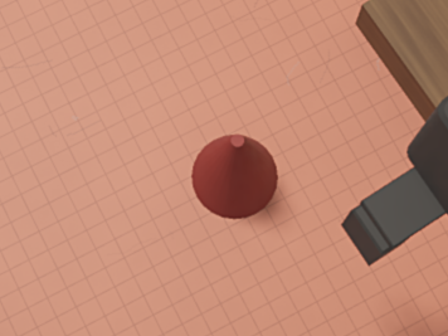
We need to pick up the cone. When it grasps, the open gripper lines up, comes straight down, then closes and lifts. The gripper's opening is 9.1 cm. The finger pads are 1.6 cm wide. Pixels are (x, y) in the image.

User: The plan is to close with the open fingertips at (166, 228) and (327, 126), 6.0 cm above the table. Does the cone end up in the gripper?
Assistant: No.
